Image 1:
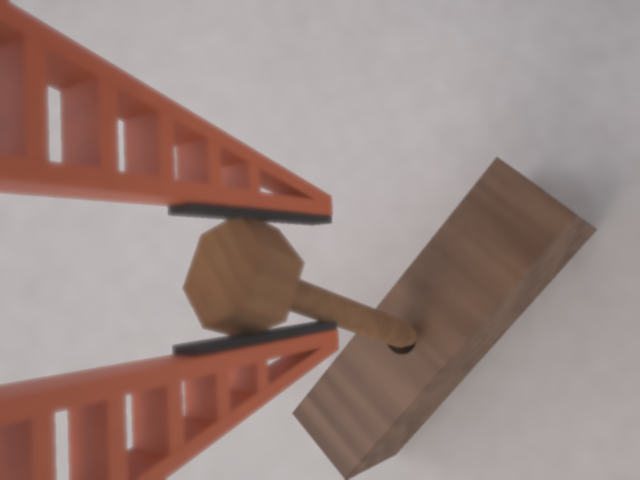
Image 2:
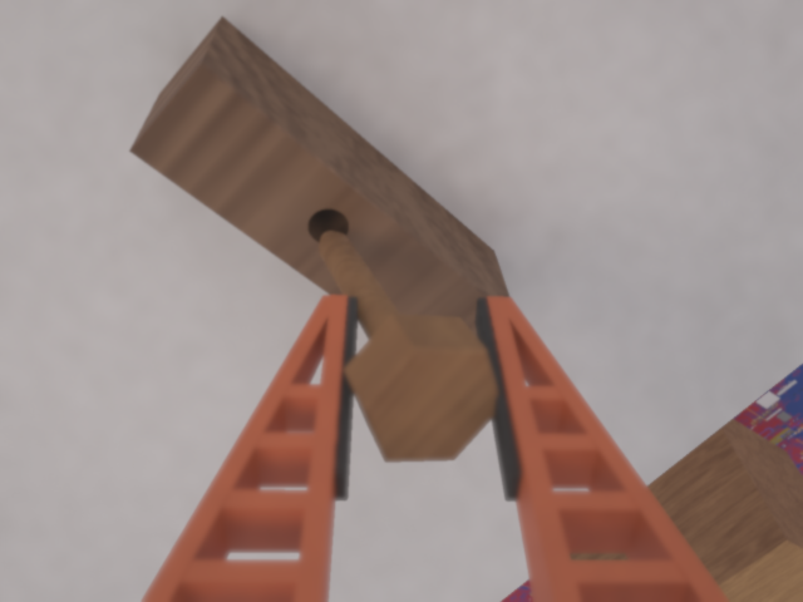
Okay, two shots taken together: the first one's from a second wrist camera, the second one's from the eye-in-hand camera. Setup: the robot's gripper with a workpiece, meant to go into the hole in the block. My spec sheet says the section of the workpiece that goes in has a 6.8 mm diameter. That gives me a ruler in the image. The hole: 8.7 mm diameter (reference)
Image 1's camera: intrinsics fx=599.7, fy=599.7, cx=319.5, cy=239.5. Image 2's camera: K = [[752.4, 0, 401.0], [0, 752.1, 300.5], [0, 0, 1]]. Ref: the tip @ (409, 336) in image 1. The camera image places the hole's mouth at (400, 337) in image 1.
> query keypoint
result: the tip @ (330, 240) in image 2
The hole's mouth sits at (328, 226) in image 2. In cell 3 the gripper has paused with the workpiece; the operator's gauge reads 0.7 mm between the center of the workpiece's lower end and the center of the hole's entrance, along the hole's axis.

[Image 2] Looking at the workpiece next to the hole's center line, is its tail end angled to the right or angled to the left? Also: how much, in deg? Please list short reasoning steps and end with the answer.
Tip at (330, 240)
50 mm back along its center line: (404, 359)
If it were straight, that would be at (329, 402)
The difference has a component of 74.3 px to the right
At about 6.37 px/mm, that's 74.3 / 6.37 = 11.7 mm
Its tail end leans asin(11.7 / 50) = 14° that way, so its tip points to the left
Final answer: Right, 14°
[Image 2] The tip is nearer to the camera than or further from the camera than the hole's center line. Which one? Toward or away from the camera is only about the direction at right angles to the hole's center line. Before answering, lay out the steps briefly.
Image 2: tip at (330, 240), hole at (328, 226)
Image 1: tip at (409, 336), hole at (400, 337)
Let g be the gap along the axis, d the offset away from image 2's camera, and s the offset to the right in image 2
s ≈ 0.3 mm
In image 2 it looks 2.8 mm out along the axis: 0.5 g + 0.87 d = 2.8
In image 1 it looks -2.2 mm out along the axis: 0.42 g - 0.89 d - 0.16 s = -2.2
Solving: g = 0.8 mm, d = 2.8 mm
Final answer: Further
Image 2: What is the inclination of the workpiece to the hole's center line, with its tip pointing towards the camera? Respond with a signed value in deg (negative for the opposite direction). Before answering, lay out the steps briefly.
Tip at (330, 240)
50 mm back along its center line: (404, 359)
If it were straight, that would be at (329, 402)
The difference has a component of 35.0 px nearer to the camera
At about 4.81 px/mm, that's 35.0 / 4.81 = 7.3 mm
Its tail end leans asin(7.3 / 50) = 8° that way, so its tip points further from the camera
Final answer: -8
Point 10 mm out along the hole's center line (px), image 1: (383, 339)
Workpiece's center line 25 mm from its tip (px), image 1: (351, 315)
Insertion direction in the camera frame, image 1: [0.53, 0.08, 0.84]
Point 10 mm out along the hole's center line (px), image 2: (328, 251)
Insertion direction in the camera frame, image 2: [-0.08, -0.58, 0.81]
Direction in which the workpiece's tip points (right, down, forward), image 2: [-0.31, -0.44, 0.84]
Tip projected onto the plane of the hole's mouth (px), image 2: (330, 238)
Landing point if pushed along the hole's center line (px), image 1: (410, 336)
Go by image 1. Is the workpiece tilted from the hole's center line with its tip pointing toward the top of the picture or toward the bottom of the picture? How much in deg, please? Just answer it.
Down, 15°
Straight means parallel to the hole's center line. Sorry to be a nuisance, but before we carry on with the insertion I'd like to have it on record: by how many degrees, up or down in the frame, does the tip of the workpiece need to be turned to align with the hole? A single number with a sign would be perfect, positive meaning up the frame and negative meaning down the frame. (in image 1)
+15°
